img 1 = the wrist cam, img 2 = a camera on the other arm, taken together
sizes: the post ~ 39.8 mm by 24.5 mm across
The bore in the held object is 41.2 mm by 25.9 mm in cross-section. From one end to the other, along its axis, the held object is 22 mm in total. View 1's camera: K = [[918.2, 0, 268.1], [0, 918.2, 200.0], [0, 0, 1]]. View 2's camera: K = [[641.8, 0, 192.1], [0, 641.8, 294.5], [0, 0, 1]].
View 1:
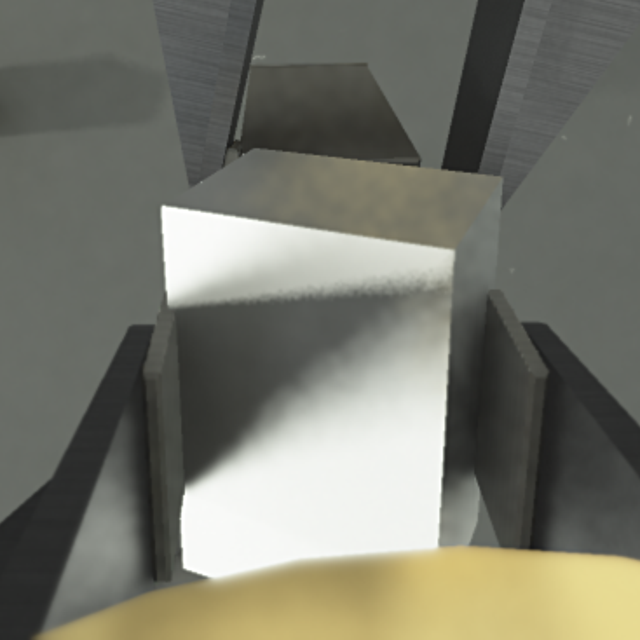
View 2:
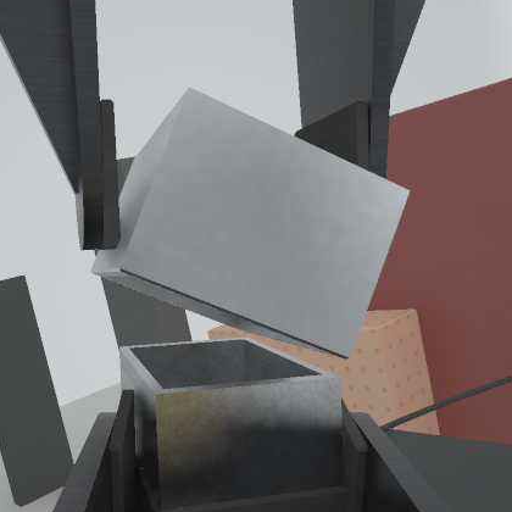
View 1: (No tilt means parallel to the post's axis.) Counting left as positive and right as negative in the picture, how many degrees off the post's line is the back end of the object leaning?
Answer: 24°

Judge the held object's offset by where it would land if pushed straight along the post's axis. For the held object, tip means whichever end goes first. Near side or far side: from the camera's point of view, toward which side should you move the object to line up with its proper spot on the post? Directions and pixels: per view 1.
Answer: Far side

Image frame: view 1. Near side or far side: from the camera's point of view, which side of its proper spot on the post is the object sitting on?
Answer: Near side

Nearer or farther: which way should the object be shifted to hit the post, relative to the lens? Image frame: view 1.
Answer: Farther

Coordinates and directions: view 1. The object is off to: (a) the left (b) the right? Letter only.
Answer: b

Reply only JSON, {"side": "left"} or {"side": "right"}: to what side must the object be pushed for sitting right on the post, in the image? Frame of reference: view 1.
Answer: {"side": "left"}

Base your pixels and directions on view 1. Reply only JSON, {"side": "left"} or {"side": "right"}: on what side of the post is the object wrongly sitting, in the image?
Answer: {"side": "right"}
